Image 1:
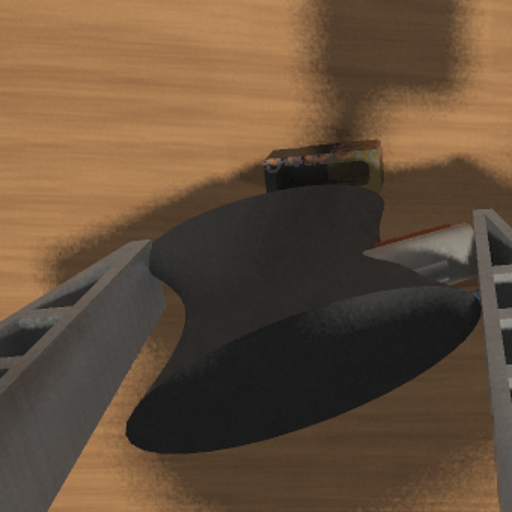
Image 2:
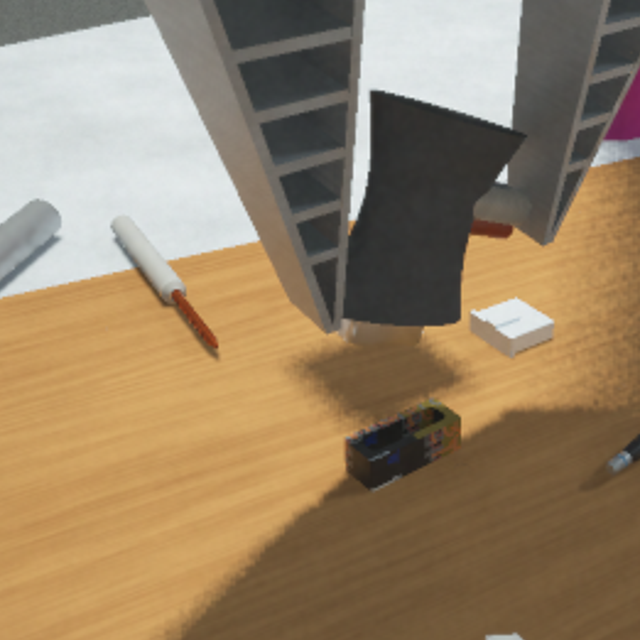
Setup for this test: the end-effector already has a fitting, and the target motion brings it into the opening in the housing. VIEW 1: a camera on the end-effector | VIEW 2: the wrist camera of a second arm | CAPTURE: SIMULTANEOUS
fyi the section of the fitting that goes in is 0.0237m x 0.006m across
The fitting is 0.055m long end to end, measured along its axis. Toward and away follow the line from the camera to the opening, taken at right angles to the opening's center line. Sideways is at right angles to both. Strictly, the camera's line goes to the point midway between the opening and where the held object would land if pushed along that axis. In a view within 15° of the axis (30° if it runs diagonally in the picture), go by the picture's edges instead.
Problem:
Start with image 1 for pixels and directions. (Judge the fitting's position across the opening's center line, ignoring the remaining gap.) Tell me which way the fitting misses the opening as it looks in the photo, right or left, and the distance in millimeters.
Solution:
Left, 6.2 millimeters
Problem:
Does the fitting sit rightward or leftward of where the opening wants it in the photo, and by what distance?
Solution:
Leftward, 6.2 mm
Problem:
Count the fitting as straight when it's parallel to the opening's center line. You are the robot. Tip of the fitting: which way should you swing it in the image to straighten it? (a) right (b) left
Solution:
a
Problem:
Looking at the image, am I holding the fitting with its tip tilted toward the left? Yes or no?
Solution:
Yes
